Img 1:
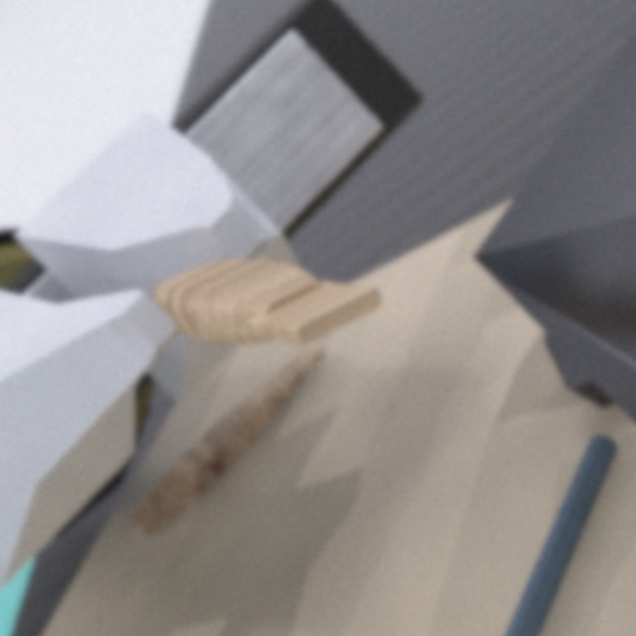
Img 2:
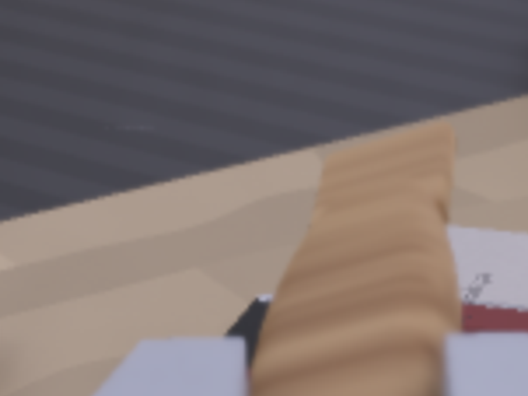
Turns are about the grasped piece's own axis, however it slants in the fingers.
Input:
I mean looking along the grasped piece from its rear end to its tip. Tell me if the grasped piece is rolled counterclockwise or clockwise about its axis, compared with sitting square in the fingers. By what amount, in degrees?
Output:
Counterclockwise, 18°

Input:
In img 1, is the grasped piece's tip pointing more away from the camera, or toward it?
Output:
Toward
